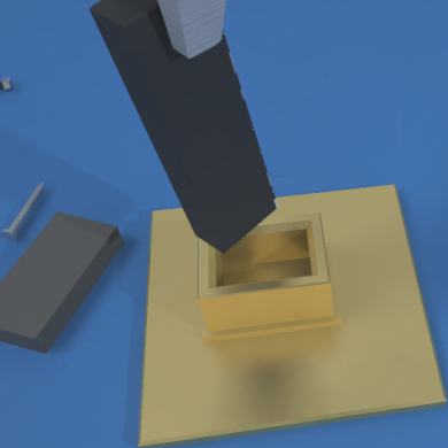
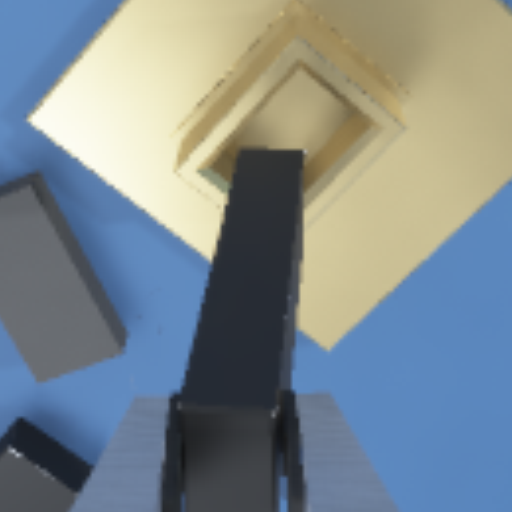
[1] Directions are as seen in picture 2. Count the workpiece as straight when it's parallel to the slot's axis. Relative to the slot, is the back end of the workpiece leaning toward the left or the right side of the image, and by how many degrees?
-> Toward the left side, 3.8 degrees
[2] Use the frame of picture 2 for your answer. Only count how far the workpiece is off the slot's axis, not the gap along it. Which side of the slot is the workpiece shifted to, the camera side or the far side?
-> The far side, 3.6 mm.
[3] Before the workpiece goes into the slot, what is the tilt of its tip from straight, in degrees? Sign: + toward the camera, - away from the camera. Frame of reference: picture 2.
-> +3.9°
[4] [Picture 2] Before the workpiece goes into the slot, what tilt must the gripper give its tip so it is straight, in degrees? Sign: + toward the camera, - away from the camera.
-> -3.9°
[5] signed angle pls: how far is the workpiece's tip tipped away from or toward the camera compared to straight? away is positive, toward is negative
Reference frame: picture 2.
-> -3.9°
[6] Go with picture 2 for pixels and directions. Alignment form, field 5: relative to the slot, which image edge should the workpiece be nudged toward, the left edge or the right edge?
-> Right edge
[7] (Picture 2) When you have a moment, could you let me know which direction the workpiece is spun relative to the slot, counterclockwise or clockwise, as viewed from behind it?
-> Counterclockwise
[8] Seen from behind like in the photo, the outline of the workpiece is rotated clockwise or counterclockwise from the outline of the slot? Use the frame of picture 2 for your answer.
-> counterclockwise
